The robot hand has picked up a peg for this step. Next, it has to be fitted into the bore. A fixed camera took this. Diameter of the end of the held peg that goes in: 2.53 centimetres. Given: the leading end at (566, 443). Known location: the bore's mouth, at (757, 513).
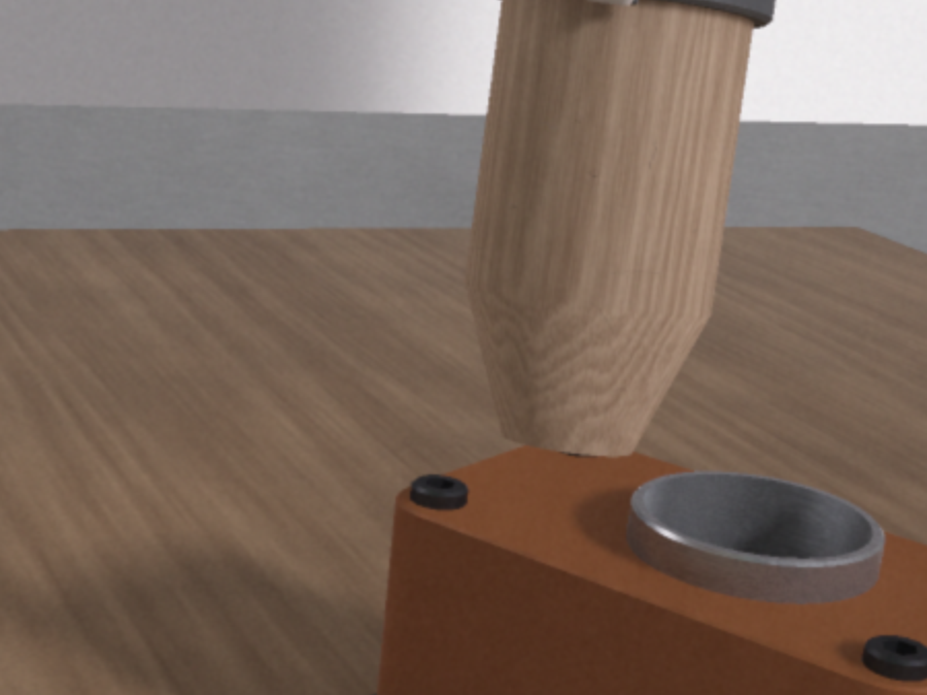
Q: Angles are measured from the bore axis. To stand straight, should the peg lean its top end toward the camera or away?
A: toward
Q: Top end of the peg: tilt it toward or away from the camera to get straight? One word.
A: toward
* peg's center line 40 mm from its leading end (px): (621, 52)
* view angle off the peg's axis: 82°
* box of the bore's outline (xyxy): [644, 474, 872, 558]
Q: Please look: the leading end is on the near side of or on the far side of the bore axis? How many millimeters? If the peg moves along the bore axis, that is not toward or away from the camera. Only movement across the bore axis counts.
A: near side, 21.4 mm
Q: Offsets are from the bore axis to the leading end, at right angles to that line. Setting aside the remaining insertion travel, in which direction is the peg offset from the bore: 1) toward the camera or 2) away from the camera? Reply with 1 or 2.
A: 1
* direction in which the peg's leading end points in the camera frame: [-0.12, 0.98, 0.13]
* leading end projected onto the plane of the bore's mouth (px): (552, 552)
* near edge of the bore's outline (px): (757, 554)
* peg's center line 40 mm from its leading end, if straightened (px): (615, 53)
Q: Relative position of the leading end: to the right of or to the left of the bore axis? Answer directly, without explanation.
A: left
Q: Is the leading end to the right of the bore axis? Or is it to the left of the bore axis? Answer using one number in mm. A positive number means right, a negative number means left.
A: -21.3
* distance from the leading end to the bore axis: 30.2 mm
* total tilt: 11°
